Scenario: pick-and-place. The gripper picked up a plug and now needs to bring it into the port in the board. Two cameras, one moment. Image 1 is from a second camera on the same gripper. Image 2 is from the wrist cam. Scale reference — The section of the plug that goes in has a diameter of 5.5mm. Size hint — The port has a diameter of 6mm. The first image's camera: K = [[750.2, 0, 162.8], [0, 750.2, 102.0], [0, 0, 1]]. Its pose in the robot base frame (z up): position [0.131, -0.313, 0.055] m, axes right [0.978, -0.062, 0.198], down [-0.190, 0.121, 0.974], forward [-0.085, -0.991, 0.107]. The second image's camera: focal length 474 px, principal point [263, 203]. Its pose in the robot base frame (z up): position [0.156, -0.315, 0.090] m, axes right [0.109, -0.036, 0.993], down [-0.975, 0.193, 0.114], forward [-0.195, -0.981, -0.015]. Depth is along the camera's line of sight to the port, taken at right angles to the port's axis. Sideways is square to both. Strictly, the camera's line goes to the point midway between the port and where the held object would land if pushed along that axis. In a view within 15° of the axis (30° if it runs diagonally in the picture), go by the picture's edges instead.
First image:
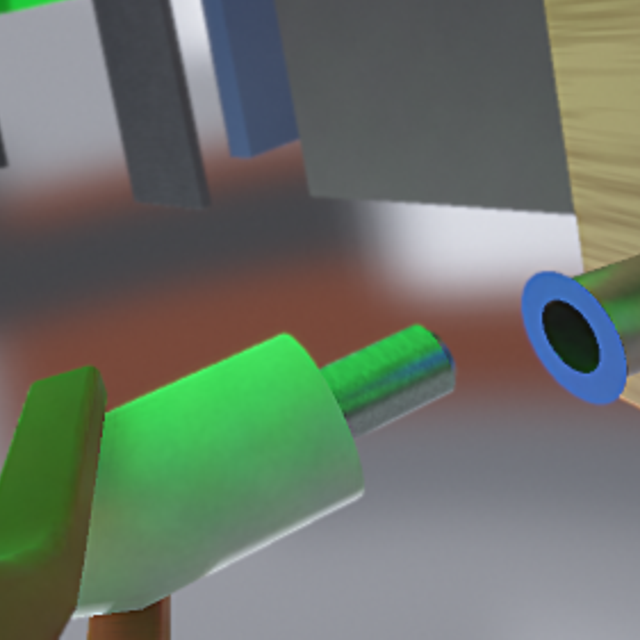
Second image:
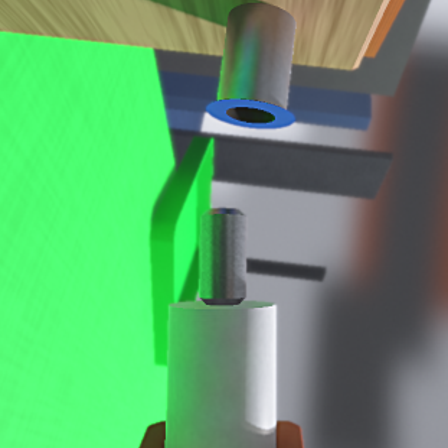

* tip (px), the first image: [440, 354]
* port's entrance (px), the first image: [570, 335]
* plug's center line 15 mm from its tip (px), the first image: [270, 435]
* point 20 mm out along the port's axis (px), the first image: [353, 413]
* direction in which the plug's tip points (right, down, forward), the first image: [0.92, -0.33, 0.22]
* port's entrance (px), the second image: [250, 115]
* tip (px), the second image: [223, 209]
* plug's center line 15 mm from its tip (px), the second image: [222, 339]
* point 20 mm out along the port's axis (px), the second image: [230, 282]
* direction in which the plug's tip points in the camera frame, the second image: [0.00, -0.99, 0.12]
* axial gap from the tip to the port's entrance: 12 mm
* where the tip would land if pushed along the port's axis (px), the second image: [235, 115]
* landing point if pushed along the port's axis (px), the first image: [561, 312]
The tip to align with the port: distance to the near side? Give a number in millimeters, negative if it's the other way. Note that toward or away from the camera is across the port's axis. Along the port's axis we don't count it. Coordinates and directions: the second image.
1
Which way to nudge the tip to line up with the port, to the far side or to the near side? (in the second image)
near side
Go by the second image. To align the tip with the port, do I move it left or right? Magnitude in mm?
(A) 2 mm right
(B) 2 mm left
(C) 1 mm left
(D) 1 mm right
A
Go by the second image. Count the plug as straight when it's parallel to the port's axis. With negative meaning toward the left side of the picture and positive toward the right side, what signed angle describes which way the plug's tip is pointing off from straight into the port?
-7°
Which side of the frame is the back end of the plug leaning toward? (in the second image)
Right
